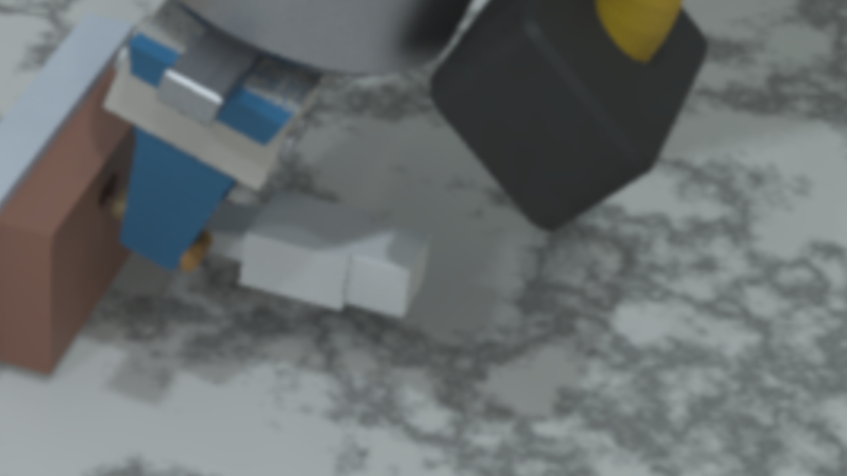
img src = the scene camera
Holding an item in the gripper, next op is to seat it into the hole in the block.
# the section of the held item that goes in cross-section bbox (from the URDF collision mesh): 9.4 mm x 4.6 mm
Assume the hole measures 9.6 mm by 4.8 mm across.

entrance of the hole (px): x=108, y=191
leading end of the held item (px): x=121, y=200
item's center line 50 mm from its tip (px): x=363, y=262
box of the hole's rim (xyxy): [99, 172, 117, 209]
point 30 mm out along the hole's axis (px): x=252, y=227
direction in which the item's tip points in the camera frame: [-0.90, -0.27, 0.34]
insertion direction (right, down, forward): [-0.90, -0.27, 0.34]
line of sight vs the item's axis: 73 deg
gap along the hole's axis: 1.5 mm
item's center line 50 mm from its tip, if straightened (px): x=363, y=262
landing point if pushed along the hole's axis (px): x=114, y=199
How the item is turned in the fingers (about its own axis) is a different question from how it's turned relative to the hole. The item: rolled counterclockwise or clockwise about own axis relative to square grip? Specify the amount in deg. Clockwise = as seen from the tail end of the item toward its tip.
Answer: Can't tell exactly from this view: somewhere between 24 deg clockwise and 8 deg counterclockwise. I'd look again from closer, or from another side.
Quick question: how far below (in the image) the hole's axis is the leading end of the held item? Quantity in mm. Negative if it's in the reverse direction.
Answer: 1.2
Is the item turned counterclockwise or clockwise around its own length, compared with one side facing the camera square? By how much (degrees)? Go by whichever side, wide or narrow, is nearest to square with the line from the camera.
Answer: Unclear from this view: probably between 7 deg counterclockwise and 39 deg counterclockwise. I'd look again from closer, or from another side.
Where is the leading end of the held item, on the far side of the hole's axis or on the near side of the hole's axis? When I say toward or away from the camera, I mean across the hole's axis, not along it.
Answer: far side
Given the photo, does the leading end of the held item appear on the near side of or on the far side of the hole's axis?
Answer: far side
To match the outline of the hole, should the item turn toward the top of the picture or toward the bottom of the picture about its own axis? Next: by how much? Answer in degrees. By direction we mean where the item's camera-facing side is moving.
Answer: Unclear from this view: somewhere between 4 deg up and 28 deg down. I'd look again from closer, or from another side.
